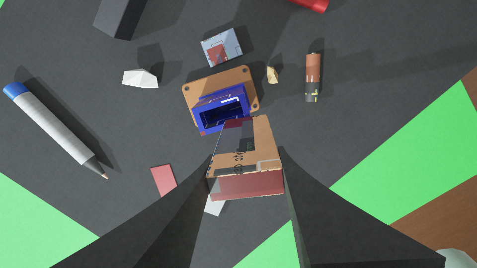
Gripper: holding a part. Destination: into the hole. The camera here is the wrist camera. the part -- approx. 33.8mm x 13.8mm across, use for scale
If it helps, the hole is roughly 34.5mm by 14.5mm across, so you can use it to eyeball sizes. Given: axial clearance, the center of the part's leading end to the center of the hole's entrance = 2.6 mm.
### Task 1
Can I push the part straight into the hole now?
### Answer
Not yet. Swing the part's tail end 2 degrees right, pivoting on its tip. Turn it 8 degrees counterclockwise, as seen from its tail end. Shift the part 0.0201 m left and 0.0076 m up in the image. Then push it straight in.
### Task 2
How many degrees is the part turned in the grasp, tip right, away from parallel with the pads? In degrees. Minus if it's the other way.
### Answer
-2
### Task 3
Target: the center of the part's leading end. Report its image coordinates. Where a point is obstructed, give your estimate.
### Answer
(246, 125)
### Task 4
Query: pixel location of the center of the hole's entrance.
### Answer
(221, 115)
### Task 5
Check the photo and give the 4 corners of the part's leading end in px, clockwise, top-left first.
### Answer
(225, 120), (265, 114), (267, 129), (228, 135)
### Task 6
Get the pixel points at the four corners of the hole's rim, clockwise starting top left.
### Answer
(198, 113), (239, 100), (244, 117), (204, 129)
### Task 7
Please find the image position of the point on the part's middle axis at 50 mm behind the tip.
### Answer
(246, 149)
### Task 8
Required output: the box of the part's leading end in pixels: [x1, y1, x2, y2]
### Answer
[225, 114, 267, 135]
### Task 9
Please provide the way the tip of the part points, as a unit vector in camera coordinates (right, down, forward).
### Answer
[0.04, -0.33, 0.94]
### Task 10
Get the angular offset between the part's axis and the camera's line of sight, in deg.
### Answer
17 degrees
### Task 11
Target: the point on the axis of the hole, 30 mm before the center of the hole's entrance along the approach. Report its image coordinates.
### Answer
(218, 125)
